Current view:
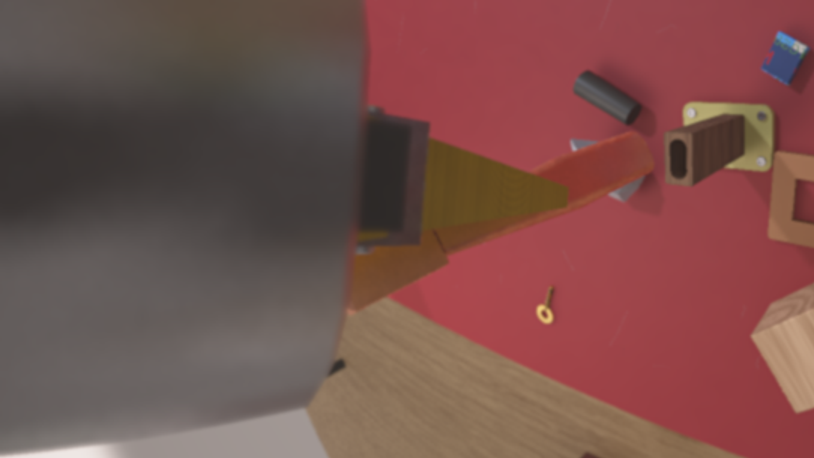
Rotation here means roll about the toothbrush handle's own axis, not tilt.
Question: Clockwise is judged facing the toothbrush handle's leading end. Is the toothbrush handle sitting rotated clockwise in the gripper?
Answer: Yes
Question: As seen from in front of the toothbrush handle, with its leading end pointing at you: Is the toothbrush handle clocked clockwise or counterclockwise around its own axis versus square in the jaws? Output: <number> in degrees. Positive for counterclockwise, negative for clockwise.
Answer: -27
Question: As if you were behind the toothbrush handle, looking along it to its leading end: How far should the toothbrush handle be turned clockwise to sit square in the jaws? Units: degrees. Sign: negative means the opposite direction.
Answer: 27
